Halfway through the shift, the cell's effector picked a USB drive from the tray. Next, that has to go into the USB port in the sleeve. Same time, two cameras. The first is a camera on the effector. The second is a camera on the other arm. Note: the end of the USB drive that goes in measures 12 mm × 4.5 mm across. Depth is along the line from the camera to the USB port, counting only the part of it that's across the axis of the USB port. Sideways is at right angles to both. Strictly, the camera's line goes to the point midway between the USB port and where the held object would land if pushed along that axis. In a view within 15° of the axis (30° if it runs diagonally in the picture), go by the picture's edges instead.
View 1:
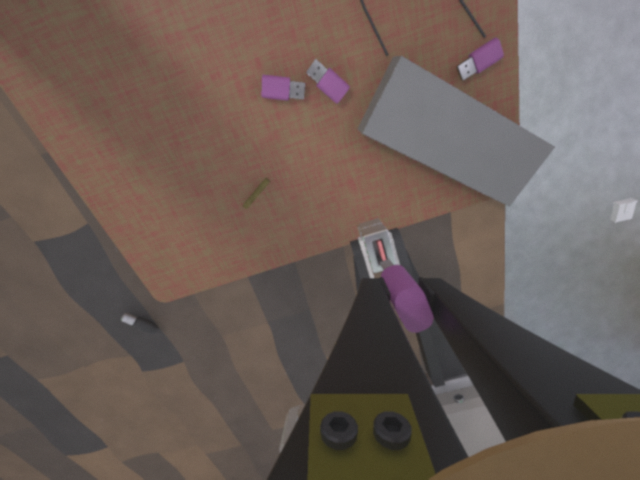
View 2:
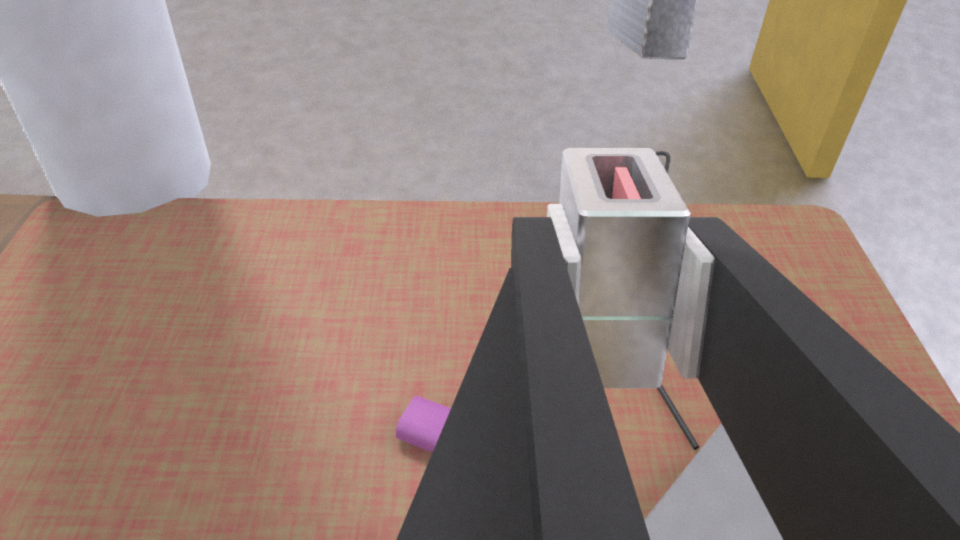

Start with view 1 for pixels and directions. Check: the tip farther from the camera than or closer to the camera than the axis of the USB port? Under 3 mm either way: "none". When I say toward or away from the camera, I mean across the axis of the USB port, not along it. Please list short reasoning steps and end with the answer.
View 1: tip at [389, 272], USB port at [380, 252]
View 2: tip at [643, 44], USB port at [620, 176]
Let g be the gap along the axis, d the offset away from view 1's camera, and s the offset to the right in view 1
s ≈ -0.8 mm
In view 1 it looks 9.3 mm out along the axis: 0.37 g + 0.93 d + 0.01 s = 9.3
In view 2 it looks 13.0 mm out along the axis: 0.92 g - 0.35 d + 0.15 s = 13.0
Solving: g = 15.7 mm, d = 3.8 mm
So: farther

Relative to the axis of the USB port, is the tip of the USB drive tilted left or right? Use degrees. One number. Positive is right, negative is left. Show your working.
Tip at [389, 272]
30 mm back along its center line: [411, 305]
If it were straight, that would be at [407, 307]
The difference has a component of 3.8 px right
At about 3.04 px/mm, that's 3.8 / 3.04 = 1.2 mm
Its tail end leans asin(1.2 / 30) = 2° that way, so its tip points left
So: -2

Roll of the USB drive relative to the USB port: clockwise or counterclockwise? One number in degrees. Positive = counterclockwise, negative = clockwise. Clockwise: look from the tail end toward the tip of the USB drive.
7

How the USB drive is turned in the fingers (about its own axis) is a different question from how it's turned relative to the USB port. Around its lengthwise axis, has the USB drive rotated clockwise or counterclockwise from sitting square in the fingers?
counterclockwise
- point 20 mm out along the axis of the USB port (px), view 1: [389, 268]
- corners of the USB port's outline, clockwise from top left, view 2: [591, 156], [632, 156], [654, 199], [606, 199]
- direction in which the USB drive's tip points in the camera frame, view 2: [-0.04, 0.86, 0.51]
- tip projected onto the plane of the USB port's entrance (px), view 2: [626, 190]
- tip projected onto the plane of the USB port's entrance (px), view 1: [382, 259]

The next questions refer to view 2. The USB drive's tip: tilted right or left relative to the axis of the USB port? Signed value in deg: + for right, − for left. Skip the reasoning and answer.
-2

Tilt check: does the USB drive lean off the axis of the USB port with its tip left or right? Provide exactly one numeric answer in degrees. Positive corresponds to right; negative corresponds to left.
-2
